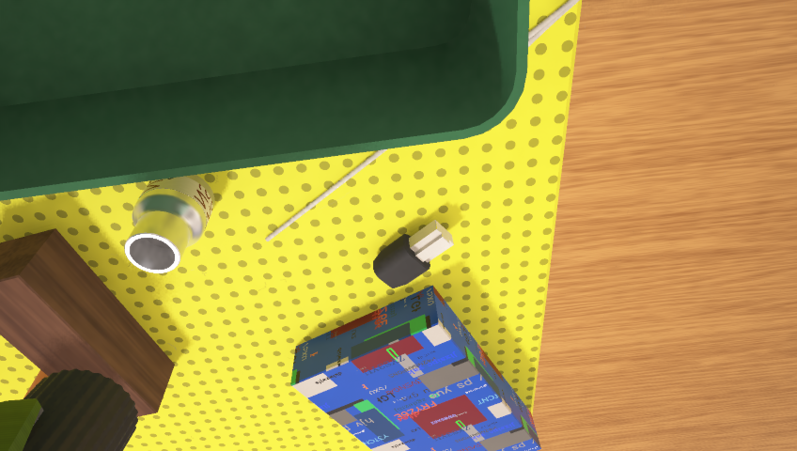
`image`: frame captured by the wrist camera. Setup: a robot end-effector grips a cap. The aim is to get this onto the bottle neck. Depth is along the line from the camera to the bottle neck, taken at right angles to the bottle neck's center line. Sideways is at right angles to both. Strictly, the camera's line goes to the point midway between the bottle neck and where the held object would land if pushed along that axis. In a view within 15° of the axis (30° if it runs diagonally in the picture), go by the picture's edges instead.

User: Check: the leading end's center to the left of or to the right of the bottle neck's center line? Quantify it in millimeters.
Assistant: right, 2.7 mm
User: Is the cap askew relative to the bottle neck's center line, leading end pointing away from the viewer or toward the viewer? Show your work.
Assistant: If it were straight, the cap would be seen about 61° from end-on
It's seen about 49° from end-on
Its back end leans 61 - 49 = 12° toward the viewer, so its leading end points away from the viewer
=> away
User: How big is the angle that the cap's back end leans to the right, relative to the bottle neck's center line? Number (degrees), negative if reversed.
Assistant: -9
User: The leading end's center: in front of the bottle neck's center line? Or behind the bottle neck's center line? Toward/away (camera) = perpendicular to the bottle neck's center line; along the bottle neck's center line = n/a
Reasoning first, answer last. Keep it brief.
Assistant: Leading end at (85, 411), bottle neck at (152, 254)
Gap along the axis ≈ 62.6 mm
Pushed straight on, it lands at (164, 247)
Its miss has a component of 10.4 px toward the viewer
Scale that way ≈ 2.1 px/mm
Offset = 10.4 / 2.1 = 5.0 mm
=> in front
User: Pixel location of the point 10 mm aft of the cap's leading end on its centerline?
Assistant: (61, 442)
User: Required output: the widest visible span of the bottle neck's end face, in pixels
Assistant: 58 px
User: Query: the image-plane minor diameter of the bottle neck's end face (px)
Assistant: 38 px
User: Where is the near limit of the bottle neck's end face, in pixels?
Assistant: (161, 236)
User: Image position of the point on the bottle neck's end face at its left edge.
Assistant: (124, 243)
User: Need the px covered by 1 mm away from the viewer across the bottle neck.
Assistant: 2.1
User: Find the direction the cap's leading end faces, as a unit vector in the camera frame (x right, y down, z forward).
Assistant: [-0.03, -0.37, 0.93]
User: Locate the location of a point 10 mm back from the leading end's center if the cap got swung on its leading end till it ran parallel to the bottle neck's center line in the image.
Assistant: (66, 449)
